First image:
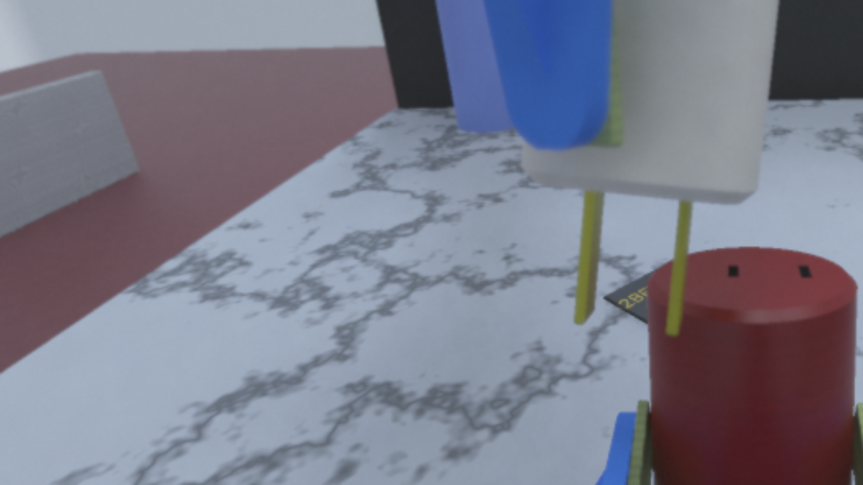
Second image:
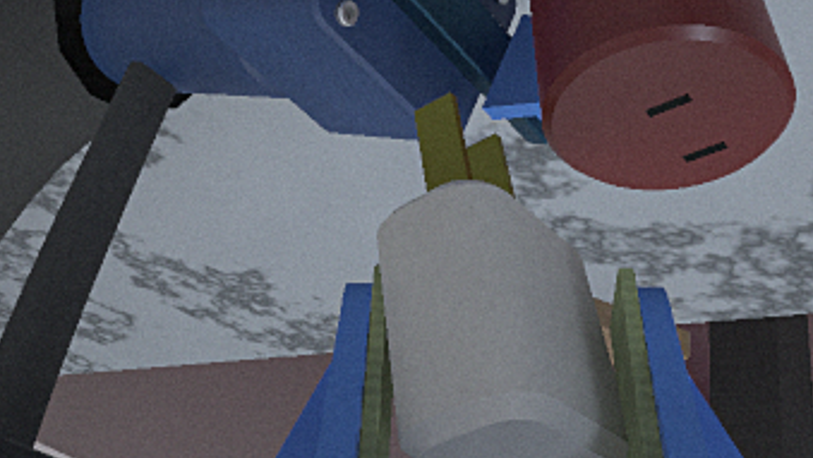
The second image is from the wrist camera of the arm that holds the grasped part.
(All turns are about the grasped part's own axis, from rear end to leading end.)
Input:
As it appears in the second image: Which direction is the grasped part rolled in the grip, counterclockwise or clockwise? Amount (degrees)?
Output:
Counterclockwise, 31 deg

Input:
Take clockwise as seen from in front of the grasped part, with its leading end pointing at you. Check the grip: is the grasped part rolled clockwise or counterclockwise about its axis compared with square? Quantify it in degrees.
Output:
Clockwise, 31 deg
